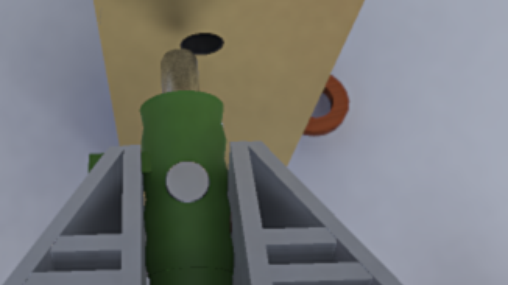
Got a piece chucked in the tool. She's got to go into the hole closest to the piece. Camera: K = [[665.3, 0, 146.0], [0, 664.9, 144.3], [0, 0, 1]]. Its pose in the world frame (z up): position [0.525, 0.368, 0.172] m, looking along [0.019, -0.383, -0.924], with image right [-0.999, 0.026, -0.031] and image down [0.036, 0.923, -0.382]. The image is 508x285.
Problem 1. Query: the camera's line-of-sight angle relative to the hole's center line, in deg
59.2°

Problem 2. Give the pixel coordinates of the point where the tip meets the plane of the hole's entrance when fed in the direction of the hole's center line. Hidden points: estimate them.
x=177, y=39

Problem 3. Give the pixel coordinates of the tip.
x=178, y=56

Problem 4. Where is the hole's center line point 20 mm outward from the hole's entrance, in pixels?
x=213, y=216

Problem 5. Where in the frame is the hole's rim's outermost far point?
x=202, y=54

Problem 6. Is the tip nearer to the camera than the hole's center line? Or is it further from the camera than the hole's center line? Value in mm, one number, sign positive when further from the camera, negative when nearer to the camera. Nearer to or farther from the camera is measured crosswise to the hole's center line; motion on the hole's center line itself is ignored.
-1

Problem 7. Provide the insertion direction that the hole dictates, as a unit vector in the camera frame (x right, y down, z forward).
[-0.03, -0.92, 0.38]

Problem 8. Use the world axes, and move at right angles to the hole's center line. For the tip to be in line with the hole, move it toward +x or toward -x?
-x

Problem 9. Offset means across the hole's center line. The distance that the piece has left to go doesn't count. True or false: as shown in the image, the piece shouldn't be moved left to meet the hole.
True

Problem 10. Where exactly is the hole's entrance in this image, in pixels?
x=202, y=44

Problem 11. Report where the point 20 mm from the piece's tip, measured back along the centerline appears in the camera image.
x=188, y=235

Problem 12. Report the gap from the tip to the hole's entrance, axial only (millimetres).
2 mm

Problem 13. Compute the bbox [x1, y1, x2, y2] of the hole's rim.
[181, 33, 222, 54]

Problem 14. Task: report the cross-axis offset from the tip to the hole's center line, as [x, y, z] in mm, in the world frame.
[-2.7, 0.0, -1.2]

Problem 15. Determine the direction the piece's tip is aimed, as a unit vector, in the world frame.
[0.00, -1.00, 0.00]

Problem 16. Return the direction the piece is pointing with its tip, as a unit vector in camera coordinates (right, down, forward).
[-0.03, -0.92, 0.38]

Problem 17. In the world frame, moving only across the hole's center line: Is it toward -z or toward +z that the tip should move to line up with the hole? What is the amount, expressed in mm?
-z, 1 mm

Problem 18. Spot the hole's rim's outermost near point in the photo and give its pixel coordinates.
x=201, y=33

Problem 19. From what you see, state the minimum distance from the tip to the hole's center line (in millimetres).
3 mm
